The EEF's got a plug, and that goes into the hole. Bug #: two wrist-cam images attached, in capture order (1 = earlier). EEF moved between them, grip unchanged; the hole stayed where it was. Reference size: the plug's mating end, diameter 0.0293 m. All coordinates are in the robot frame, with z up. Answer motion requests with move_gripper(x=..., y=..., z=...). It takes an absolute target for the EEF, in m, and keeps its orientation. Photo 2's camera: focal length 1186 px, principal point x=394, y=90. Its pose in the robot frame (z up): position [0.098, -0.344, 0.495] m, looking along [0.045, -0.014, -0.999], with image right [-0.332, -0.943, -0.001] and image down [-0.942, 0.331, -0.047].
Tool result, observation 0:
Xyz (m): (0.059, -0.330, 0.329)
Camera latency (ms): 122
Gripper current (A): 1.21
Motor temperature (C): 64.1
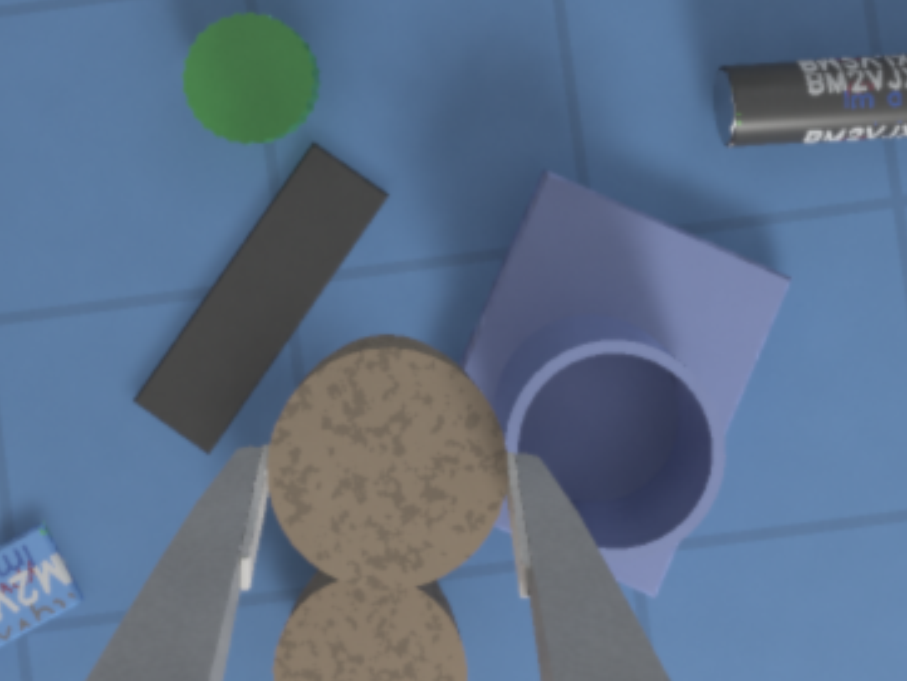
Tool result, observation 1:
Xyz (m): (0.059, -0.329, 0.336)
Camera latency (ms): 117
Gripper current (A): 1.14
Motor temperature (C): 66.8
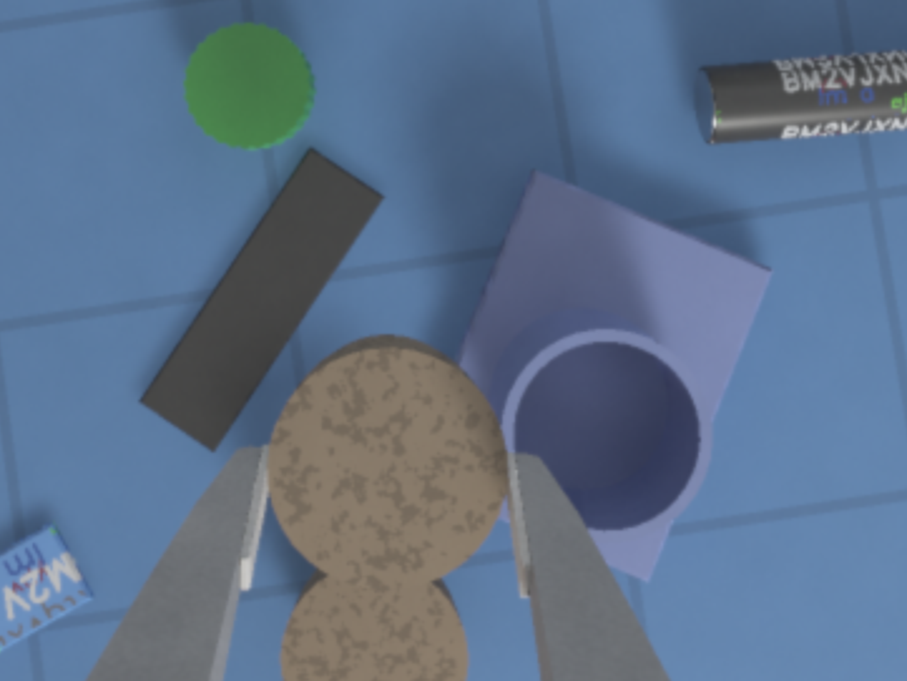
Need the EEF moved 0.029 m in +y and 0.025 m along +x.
move_gripper(x=0.084, y=-0.300, z=0.336)
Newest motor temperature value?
66.8 C
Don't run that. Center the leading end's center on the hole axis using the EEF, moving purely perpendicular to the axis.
move_gripper(x=0.042, y=-0.360, z=0.336)
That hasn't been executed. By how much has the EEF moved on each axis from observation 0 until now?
(0.000, 0.001, 0.007)
